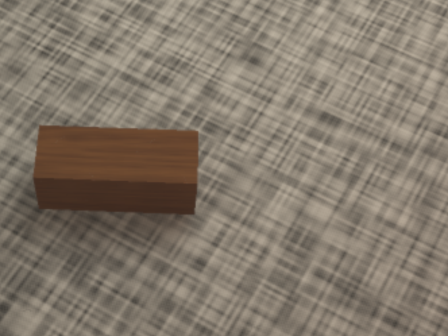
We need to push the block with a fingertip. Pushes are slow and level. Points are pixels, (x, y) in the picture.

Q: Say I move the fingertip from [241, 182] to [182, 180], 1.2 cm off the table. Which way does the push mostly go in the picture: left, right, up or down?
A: left

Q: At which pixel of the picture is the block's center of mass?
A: [117, 170]

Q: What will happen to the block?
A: It slides along with almost no turn.
